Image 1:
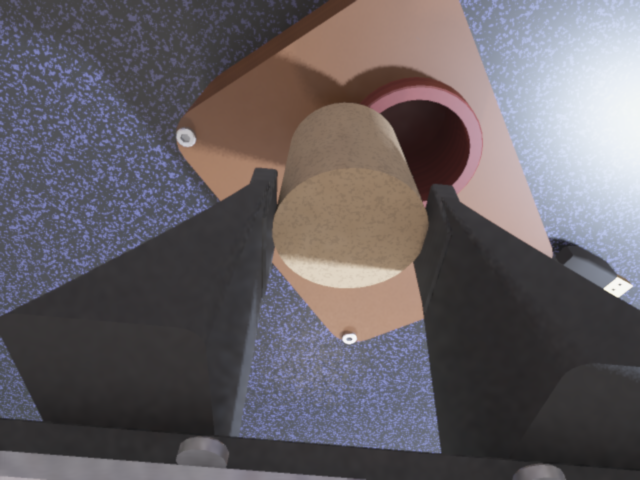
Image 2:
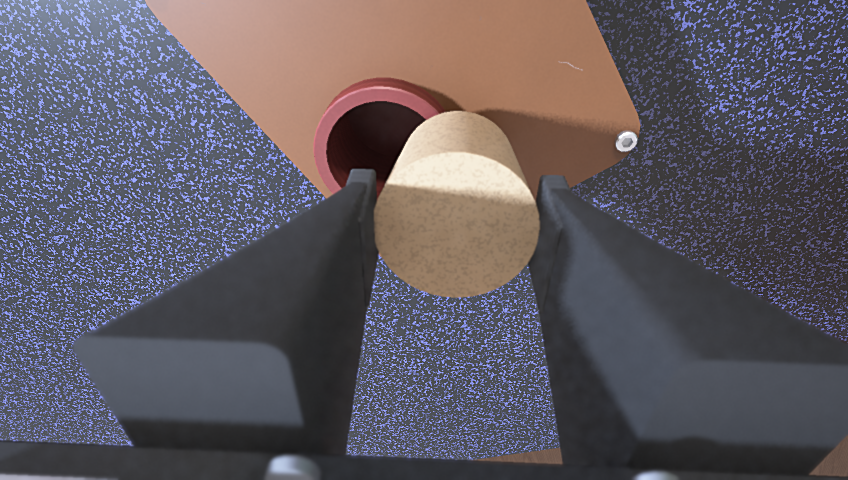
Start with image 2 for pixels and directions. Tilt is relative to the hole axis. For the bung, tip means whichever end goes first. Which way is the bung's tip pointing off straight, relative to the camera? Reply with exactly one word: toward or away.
away
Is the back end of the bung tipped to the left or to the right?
left
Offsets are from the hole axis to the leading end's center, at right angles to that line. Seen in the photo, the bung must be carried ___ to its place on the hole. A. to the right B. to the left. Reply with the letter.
B
